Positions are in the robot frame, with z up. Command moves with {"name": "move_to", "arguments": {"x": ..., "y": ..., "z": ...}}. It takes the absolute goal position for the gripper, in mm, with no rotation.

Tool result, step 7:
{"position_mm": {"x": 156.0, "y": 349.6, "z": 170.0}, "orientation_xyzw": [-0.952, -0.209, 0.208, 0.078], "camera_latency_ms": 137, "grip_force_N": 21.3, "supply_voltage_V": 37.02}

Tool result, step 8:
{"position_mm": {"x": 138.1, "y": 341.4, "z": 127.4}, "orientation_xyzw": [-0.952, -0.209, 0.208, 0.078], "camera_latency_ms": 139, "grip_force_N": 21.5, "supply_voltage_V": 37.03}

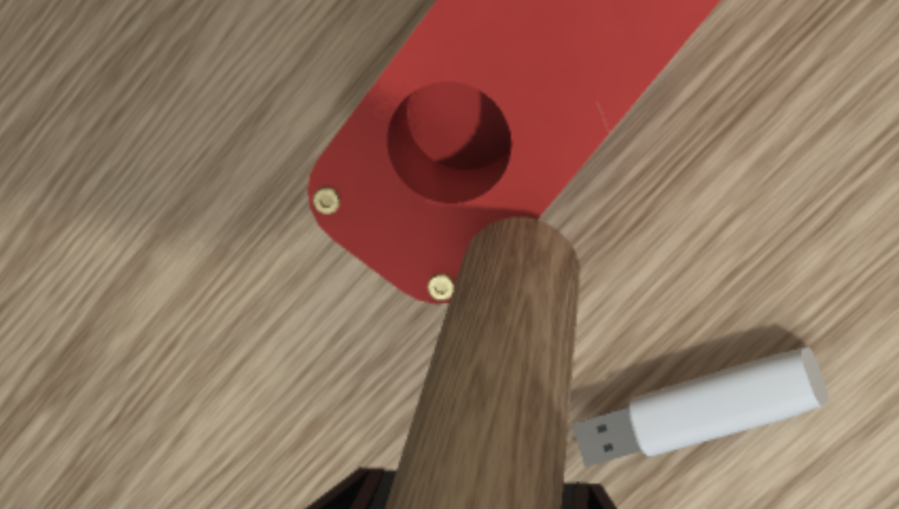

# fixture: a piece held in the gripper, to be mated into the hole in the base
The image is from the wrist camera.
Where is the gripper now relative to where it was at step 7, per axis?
{"x": -17.9, "y": -8.2, "z": -42.6}
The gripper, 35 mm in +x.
{"name": "move_to", "arguments": {"x": 173.1, "y": 341.4, "z": 127.4}}
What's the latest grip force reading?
21.5 N
